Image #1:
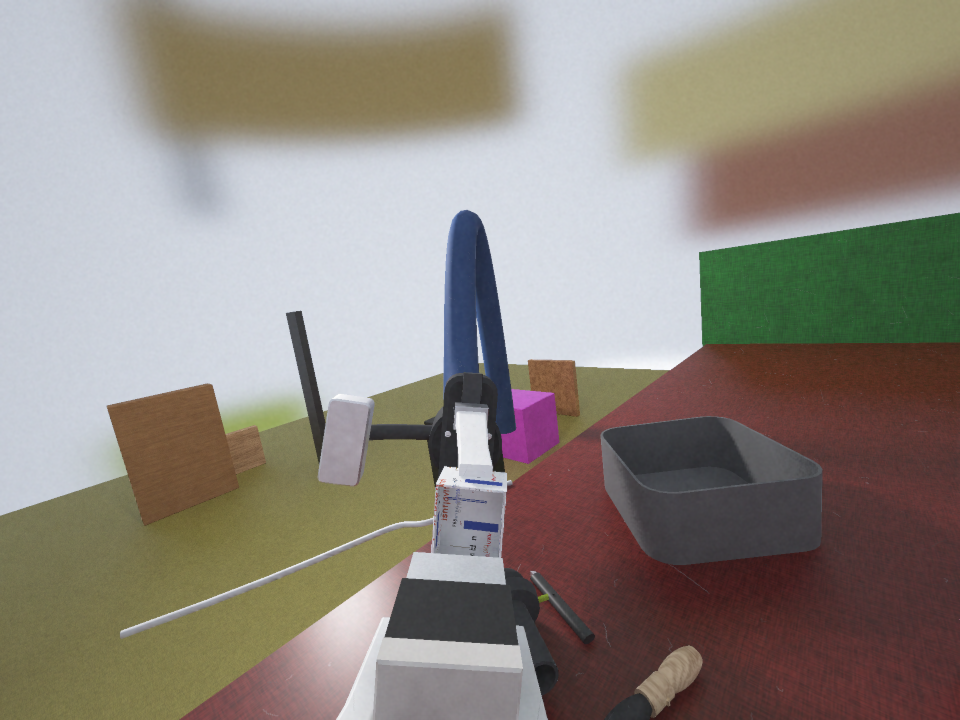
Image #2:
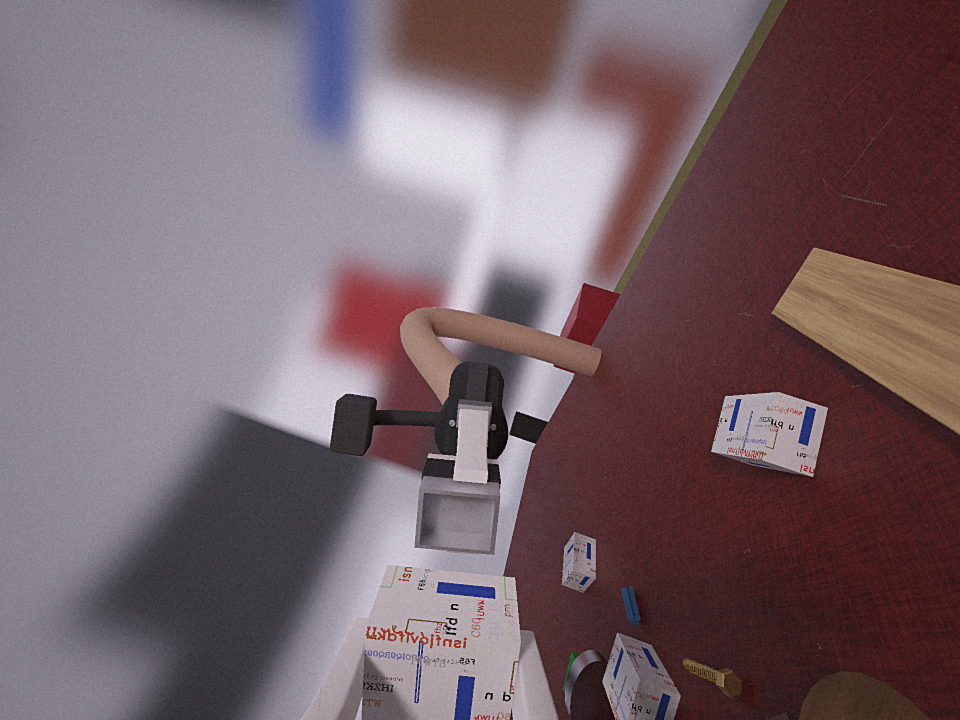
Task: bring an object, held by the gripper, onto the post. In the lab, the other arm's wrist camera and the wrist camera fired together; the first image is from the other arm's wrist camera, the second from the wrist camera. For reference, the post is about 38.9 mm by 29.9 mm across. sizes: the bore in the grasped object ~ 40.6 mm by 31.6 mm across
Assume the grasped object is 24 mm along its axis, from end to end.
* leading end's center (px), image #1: (467, 531)
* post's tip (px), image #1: (453, 610)
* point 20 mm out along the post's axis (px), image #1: (456, 573)
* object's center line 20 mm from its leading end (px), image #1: (471, 511)
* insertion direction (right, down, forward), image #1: [0.01, 0.06, -1.00]
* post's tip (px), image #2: (457, 522)
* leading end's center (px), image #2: (447, 613)
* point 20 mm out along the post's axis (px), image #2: (454, 546)
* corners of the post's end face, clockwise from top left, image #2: (419, 488), (500, 496), (494, 554), (414, 547)
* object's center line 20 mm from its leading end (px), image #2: (440, 670)
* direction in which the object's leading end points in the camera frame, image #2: [0.02, -0.19, 0.98]
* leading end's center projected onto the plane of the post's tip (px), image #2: (456, 529)
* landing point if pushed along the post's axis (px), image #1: (464, 610)
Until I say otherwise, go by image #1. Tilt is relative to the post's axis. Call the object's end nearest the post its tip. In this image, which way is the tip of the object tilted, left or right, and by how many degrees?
Left, 5 degrees
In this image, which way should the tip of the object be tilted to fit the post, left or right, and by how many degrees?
Right, 5 degrees
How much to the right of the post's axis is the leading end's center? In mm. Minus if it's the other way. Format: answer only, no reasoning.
+3.7
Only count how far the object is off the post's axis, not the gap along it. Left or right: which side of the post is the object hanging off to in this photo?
right
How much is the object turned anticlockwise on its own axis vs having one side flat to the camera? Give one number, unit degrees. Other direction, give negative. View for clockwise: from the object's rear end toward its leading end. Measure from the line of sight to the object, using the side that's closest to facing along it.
-7
